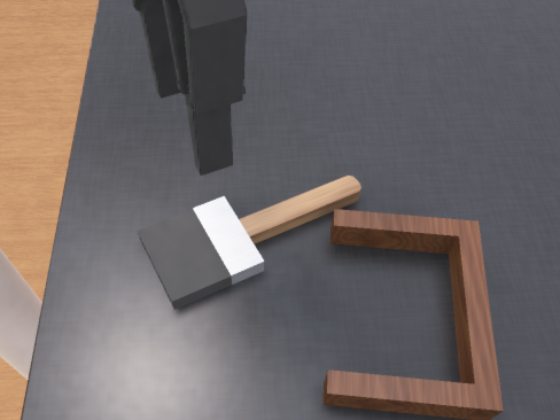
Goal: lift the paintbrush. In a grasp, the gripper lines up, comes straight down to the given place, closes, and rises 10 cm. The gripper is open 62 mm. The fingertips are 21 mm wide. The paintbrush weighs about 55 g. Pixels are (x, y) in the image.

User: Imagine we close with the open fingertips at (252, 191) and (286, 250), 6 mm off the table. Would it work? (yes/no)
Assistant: yes
